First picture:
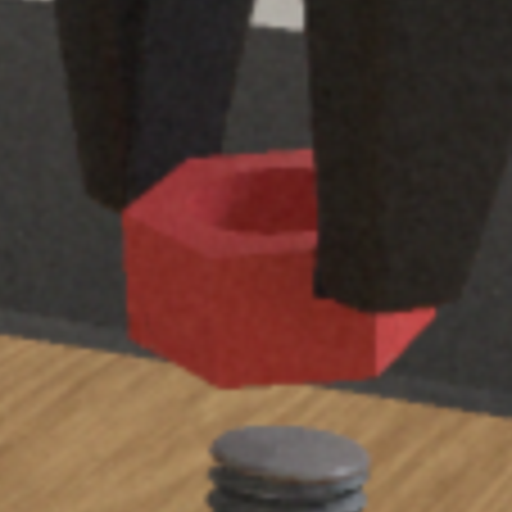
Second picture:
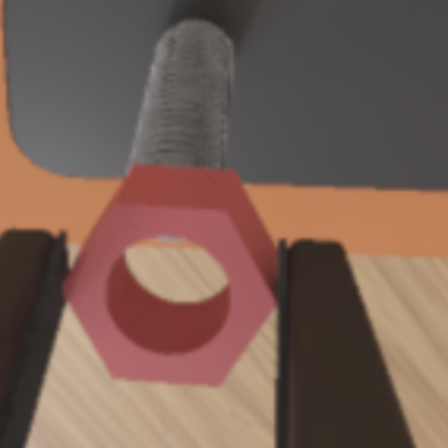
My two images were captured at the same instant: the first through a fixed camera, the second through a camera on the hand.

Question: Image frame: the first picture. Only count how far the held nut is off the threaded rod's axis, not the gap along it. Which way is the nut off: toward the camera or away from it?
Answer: Away from the camera, 2 mm.
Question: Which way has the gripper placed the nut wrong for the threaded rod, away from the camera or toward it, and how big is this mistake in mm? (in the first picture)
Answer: Away from the camera, 2 mm.
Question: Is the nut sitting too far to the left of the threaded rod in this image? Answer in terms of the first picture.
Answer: Yes
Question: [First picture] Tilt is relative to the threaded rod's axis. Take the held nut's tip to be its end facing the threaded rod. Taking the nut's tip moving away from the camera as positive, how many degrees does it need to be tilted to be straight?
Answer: -9°
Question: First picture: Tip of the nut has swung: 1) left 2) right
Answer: 2
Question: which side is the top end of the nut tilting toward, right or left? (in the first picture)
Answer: left
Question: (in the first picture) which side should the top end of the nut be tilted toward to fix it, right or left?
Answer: right
